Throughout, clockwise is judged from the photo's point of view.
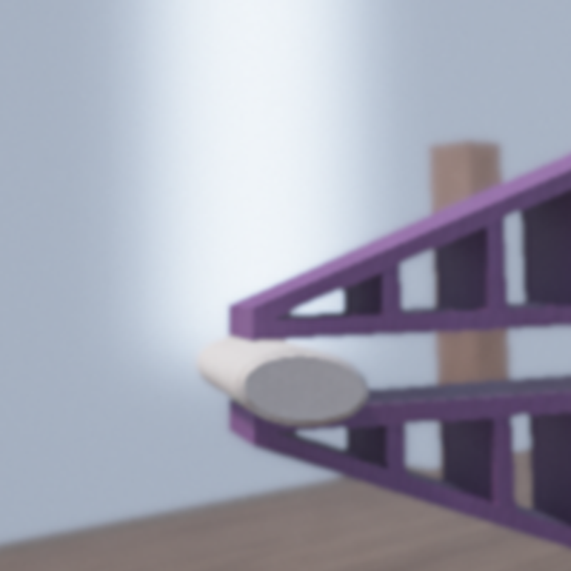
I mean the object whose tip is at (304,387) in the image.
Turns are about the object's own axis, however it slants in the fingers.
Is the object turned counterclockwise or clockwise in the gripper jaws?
clockwise

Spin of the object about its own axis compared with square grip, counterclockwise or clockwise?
clockwise
